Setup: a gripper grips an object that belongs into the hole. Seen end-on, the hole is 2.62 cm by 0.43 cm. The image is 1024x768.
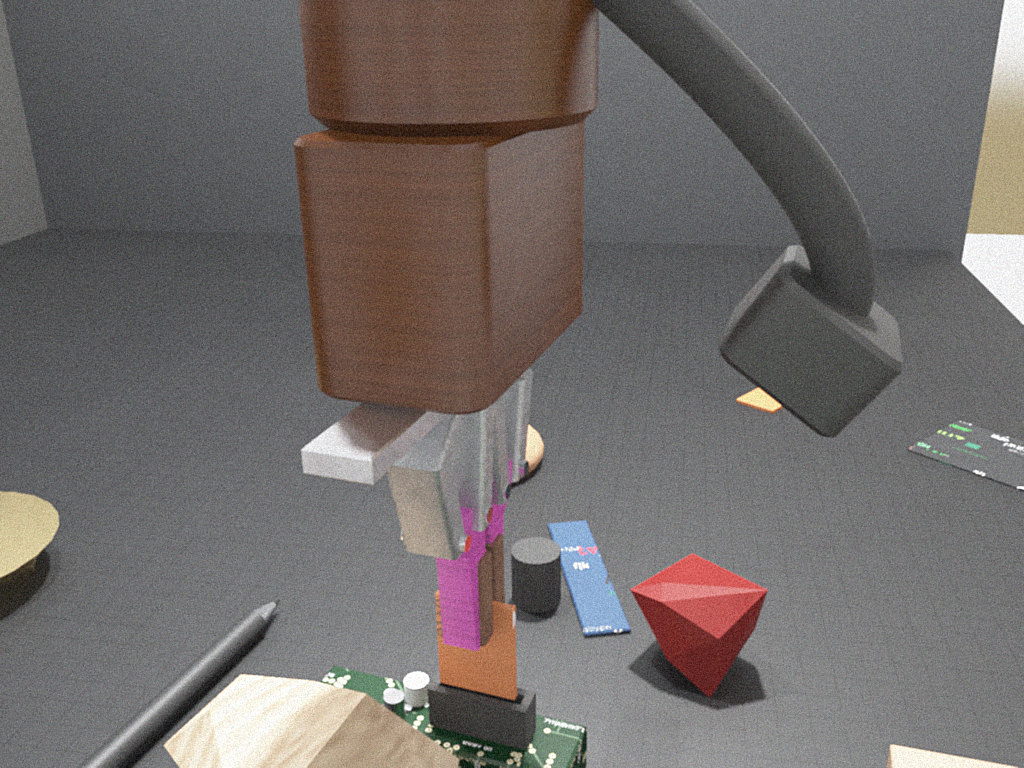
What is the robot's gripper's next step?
Shift the object 1.0 mm right. Then guide it straight in.
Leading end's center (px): (478, 689)
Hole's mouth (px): (481, 690)
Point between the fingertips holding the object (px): (474, 626)
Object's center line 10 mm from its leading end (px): (477, 661)
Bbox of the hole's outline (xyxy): [438, 676, 525, 705]
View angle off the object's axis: 50°
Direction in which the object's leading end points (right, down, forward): [0.02, 0.93, 0.37]
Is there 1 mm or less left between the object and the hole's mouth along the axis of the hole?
Yes
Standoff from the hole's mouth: 0.2 mm
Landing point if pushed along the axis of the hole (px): (478, 689)
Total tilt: 0°
